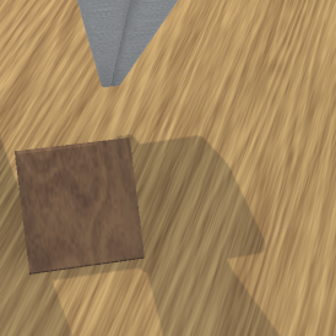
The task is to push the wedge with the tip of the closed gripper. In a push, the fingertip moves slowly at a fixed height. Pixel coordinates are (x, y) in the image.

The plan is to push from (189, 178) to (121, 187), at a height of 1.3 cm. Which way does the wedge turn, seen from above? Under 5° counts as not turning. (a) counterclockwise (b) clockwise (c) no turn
c
